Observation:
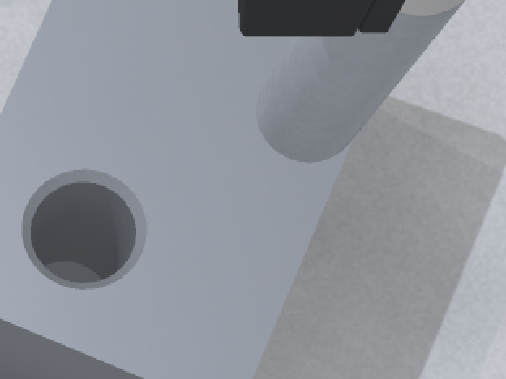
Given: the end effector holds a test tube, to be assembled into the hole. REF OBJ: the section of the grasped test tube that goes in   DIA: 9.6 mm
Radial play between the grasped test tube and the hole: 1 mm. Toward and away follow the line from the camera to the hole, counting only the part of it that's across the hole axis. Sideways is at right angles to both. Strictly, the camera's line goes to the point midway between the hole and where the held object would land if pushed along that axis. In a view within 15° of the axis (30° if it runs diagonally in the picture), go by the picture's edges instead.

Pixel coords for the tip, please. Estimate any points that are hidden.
(305, 116)
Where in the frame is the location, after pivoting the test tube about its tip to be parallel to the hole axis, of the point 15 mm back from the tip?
(346, 43)
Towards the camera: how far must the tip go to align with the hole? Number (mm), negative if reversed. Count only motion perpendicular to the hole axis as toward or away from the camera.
+8.9
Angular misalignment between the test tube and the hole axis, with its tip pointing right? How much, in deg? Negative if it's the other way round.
-2
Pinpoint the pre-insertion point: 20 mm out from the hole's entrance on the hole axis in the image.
(101, 160)
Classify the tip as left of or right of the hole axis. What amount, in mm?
Right, 16.1 mm
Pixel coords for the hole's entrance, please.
(84, 229)
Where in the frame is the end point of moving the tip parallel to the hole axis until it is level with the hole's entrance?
(252, 210)
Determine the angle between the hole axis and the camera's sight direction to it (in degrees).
20°
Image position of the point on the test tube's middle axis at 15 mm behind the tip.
(351, 50)
